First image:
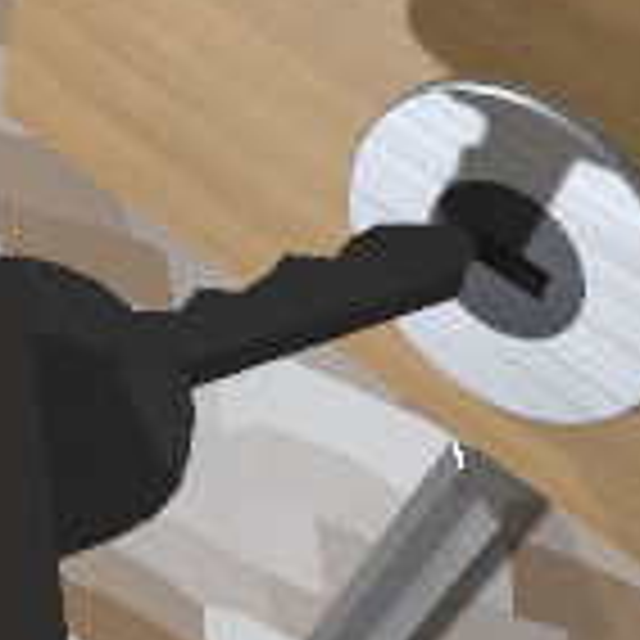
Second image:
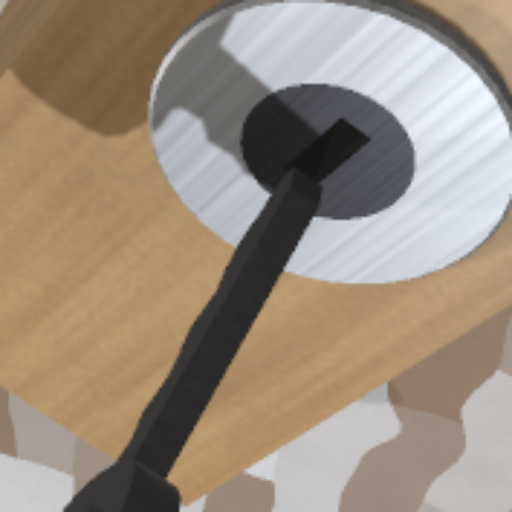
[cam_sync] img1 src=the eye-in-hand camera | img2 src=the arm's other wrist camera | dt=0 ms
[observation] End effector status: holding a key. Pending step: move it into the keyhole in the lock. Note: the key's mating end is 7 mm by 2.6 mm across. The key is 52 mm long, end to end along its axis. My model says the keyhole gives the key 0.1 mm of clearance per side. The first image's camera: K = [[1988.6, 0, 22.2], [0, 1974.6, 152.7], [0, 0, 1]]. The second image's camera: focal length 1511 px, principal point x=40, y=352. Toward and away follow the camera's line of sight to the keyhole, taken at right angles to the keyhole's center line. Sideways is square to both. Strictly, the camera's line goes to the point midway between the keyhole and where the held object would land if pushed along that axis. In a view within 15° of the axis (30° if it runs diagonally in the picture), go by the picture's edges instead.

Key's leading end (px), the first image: x=463, y=244
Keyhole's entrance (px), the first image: x=503, y=260
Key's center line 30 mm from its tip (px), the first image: x=109, y=361
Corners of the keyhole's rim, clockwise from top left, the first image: x=467, y=219, x=551, y=274, x=541, y=301, x=457, y=247
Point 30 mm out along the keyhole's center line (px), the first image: x=238, y=482
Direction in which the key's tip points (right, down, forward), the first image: [0.87, -0.24, 0.44]
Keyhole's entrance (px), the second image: x=326, y=154
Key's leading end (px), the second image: x=302, y=181
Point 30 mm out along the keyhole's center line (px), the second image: x=214, y=470
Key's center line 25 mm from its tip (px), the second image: x=146, y=455
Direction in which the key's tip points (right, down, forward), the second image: [0.49, -0.80, 0.34]
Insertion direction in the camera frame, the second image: [0.34, -0.73, 0.59]
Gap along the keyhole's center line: 0.0005 m
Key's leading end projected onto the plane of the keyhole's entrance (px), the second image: x=304, y=177
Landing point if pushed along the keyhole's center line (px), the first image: x=467, y=240
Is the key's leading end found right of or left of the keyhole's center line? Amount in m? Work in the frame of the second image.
Left, 0.0009 m
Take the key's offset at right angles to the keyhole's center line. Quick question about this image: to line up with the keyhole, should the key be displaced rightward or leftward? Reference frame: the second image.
It should be displaced rightward.
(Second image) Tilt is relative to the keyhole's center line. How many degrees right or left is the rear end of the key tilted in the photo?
9° left.
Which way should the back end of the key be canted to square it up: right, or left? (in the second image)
It should be canted right.
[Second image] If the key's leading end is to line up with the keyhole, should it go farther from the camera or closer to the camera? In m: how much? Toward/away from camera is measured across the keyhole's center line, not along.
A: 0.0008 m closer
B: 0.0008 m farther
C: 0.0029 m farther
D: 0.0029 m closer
D
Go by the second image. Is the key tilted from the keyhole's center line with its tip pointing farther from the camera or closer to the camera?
Closer
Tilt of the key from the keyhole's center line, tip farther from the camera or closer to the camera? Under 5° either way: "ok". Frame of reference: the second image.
Closer
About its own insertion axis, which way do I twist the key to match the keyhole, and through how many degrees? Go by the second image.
Clockwise, through 6 degrees.
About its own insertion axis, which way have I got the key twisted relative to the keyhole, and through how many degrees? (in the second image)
Counterclockwise, through 6 degrees.
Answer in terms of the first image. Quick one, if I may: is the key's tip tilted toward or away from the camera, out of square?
Toward
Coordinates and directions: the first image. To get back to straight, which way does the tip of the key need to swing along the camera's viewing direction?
Away from the camera
